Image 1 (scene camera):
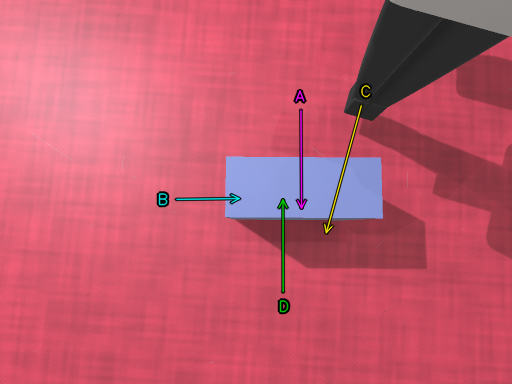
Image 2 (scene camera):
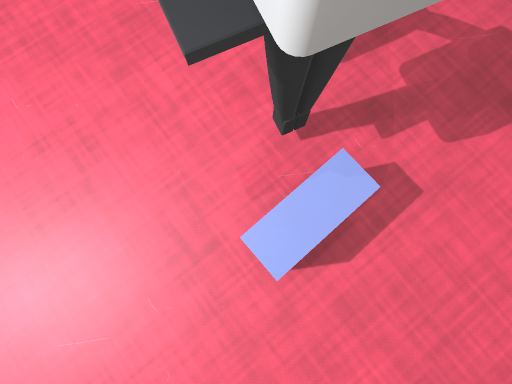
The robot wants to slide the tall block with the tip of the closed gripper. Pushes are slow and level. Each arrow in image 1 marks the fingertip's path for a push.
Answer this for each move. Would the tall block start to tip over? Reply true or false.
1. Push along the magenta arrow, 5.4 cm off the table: true
